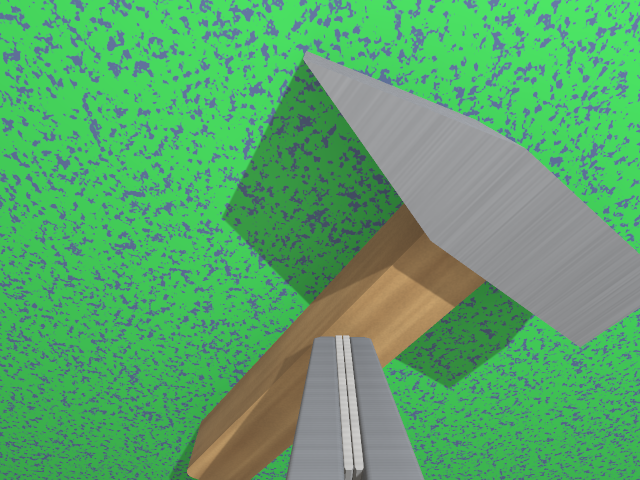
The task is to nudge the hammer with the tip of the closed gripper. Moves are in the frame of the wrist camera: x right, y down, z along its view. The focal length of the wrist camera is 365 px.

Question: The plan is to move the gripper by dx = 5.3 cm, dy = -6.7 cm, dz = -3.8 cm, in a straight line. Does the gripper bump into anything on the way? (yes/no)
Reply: yes
